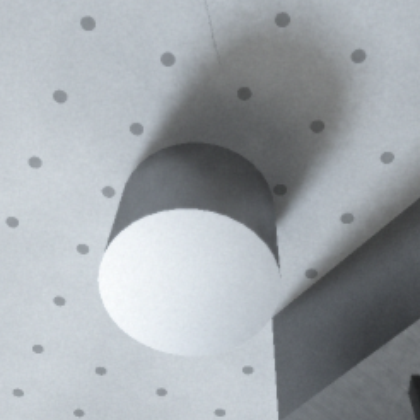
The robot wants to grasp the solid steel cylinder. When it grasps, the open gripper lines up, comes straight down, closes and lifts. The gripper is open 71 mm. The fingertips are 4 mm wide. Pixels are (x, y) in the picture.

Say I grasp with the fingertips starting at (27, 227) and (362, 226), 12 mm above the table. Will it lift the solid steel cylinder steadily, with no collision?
Yes.
